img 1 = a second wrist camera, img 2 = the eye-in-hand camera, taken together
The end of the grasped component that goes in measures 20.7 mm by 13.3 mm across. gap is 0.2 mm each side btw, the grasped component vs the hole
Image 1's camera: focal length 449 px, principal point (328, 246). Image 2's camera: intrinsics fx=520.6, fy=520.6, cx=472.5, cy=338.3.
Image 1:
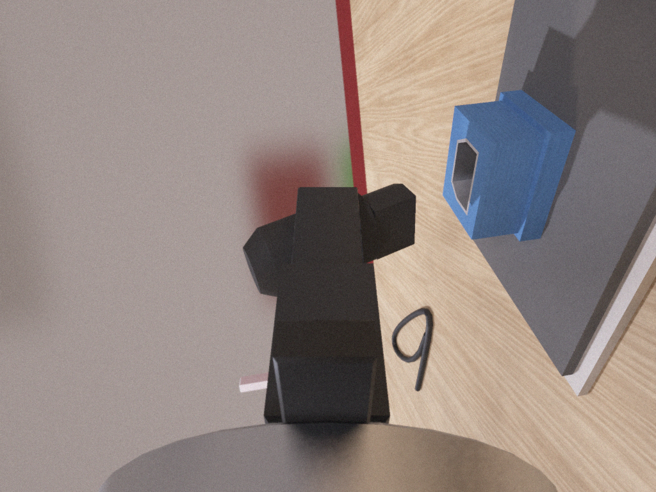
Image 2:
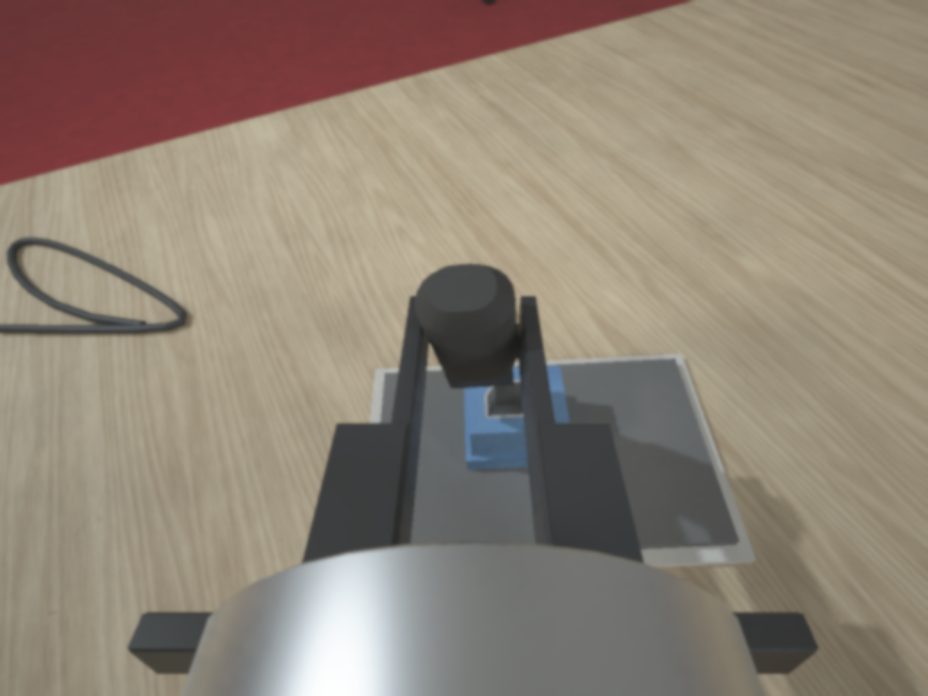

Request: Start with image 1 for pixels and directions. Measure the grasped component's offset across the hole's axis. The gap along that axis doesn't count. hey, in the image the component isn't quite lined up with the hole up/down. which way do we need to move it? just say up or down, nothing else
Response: up

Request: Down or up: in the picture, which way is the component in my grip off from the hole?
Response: down

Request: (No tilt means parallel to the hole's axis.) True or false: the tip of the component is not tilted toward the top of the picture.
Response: False

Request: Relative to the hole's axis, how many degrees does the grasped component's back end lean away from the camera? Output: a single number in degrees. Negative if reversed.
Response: -11

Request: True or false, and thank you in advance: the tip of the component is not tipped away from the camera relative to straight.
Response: False

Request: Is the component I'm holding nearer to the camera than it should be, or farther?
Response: It's farther than it should be.

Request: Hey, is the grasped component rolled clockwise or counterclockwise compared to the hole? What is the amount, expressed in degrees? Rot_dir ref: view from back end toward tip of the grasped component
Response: 2° clockwise
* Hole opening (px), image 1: (463, 173)
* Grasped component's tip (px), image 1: (404, 210)
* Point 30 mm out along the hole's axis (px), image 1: (373, 184)
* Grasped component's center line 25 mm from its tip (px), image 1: (339, 236)
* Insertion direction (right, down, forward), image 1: [0.99, -0.14, 0.09]
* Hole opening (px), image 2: (516, 398)
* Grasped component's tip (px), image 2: (481, 368)
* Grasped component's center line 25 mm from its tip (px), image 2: (474, 338)
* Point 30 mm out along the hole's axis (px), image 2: (519, 345)
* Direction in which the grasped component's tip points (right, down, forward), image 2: [0.10, 0.39, 0.91]
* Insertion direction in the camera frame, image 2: [0.04, 0.63, 0.77]
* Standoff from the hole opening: 18.8 mm
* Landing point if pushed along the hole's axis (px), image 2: (483, 399)
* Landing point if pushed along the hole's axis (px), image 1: (457, 203)
